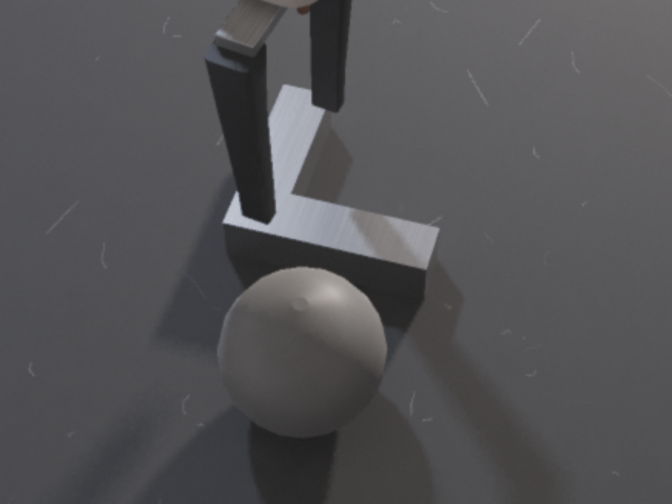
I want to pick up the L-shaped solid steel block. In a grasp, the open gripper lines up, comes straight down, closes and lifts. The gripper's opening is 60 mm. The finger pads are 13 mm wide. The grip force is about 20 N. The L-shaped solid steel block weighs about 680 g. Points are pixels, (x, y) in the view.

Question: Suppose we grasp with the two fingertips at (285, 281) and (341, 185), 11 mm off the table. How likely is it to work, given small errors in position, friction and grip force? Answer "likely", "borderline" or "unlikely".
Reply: likely
